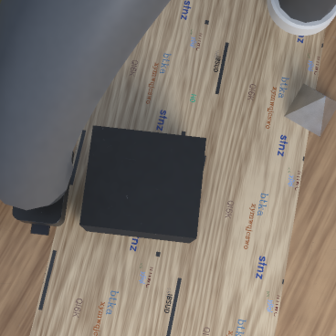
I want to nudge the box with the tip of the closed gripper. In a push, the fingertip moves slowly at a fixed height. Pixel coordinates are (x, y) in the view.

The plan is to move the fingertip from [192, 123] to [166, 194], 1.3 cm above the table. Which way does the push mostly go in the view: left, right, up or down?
down

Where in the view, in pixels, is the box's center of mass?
[143, 187]

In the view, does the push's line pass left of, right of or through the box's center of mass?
Right of it

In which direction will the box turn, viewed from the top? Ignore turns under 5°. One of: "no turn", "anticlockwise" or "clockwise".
clockwise
